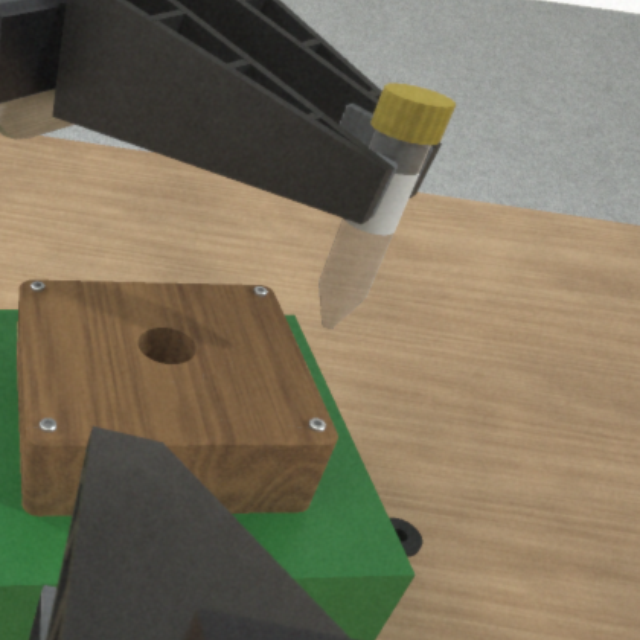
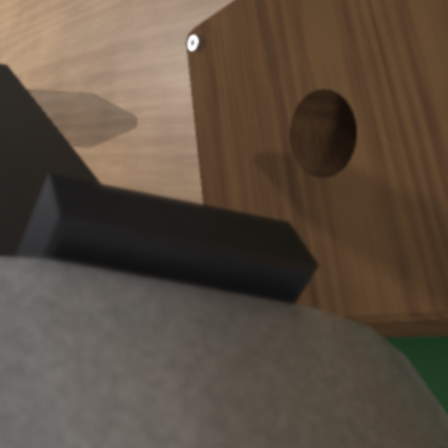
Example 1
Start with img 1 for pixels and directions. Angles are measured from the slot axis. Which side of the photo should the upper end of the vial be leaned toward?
The left.
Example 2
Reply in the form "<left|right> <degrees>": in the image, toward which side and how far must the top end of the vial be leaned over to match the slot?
left 2
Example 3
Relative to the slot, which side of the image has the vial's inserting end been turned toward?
Left
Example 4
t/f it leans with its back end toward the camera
false
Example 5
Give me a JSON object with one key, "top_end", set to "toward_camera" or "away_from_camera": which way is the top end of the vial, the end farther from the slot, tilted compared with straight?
{"top_end": "away_from_camera"}
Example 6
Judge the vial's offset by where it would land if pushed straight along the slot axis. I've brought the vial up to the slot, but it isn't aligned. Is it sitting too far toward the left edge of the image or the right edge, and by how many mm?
The right edge, 40 mm
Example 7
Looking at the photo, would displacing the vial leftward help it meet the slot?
Yes
